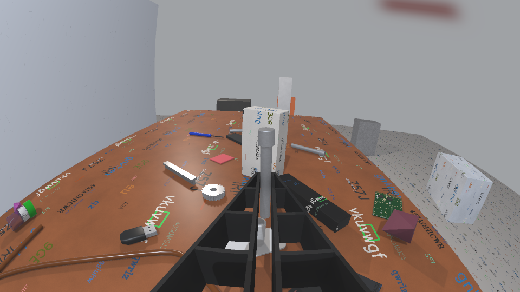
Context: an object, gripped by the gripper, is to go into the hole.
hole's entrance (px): (259, 221)
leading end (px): (264, 216)
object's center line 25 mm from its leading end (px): (265, 191)
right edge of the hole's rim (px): (264, 222)
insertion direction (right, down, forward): [-0.05, 0.94, 0.33]
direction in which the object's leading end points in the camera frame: [0.00, 0.94, 0.33]
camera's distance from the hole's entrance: 16.6 cm
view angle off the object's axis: 50°
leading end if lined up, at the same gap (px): (259, 218)
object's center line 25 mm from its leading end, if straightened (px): (266, 191)
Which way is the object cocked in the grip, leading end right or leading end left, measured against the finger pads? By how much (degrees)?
0°
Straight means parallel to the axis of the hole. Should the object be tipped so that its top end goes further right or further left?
right
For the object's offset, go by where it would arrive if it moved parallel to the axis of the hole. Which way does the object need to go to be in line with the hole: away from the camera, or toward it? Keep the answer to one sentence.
It needs to go toward the camera.
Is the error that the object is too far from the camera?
Yes
